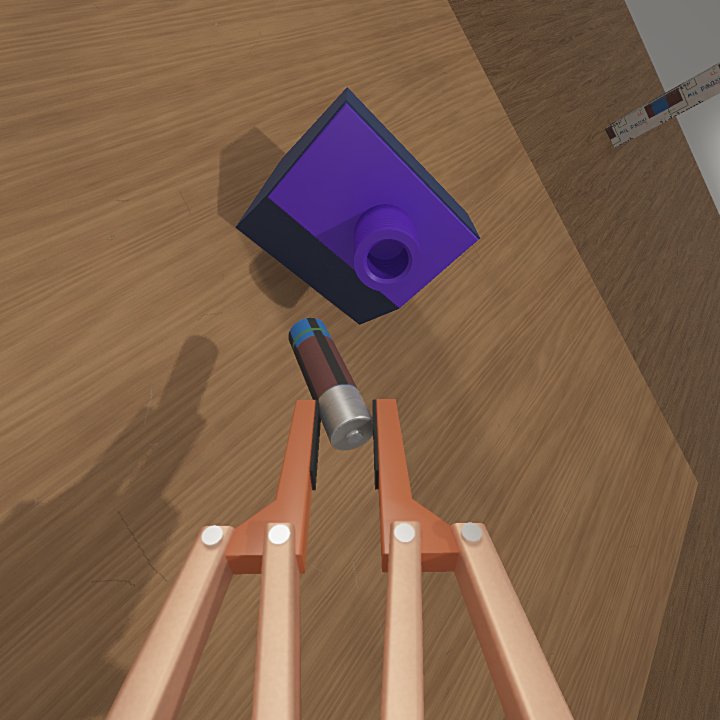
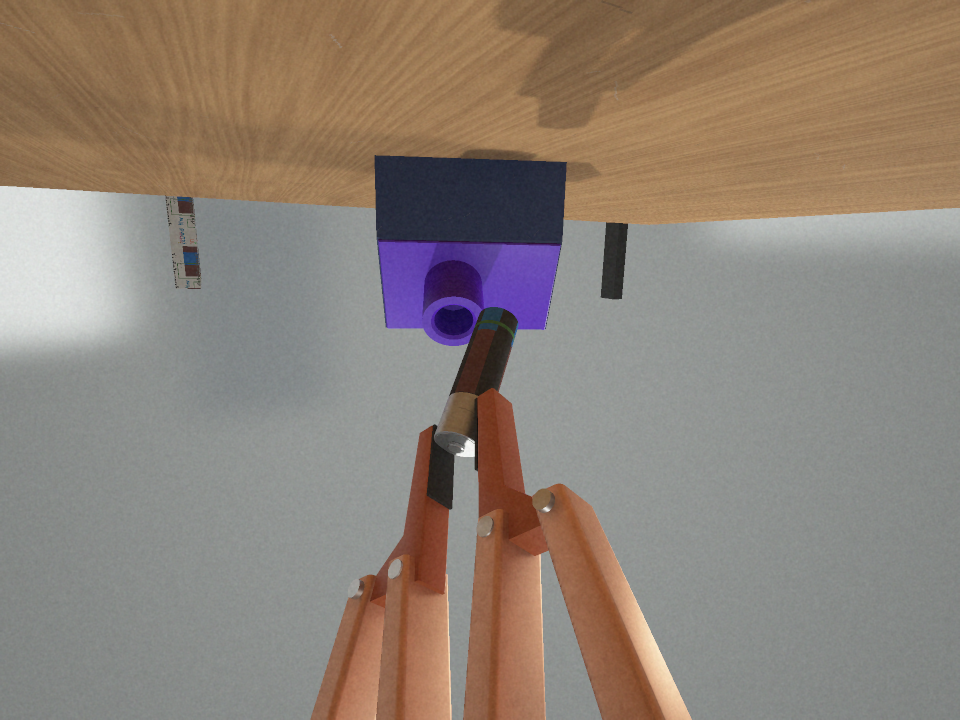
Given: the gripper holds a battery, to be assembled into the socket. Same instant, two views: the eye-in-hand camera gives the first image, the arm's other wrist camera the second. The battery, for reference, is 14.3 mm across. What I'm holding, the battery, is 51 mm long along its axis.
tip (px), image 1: (307, 333)
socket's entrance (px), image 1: (387, 262)
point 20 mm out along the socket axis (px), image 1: (390, 285)
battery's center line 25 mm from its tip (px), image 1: (327, 378)
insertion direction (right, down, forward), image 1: [-0.01, -0.60, 0.80]
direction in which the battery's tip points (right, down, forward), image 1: [-0.35, -0.62, 0.70]
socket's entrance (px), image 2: (453, 322)
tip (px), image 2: (498, 320)
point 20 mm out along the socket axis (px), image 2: (454, 353)
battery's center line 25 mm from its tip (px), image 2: (479, 377)
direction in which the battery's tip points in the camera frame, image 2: [0.27, -0.77, 0.58]
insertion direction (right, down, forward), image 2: [-0.05, -0.69, 0.73]
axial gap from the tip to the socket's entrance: 35.0 mm
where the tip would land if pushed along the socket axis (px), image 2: (491, 265)
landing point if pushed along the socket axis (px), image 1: (313, 286)
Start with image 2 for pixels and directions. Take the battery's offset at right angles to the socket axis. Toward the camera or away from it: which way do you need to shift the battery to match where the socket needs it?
Away
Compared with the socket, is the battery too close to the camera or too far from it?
Too close
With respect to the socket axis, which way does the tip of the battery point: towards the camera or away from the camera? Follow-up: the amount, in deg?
9° towards
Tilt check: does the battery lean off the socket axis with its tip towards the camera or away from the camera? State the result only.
towards
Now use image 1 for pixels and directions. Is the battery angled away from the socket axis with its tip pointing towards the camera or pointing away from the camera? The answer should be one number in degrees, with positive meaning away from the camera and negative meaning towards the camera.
-4
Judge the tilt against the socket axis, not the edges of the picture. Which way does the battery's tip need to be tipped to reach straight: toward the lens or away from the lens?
Away from the lens, by 4°.
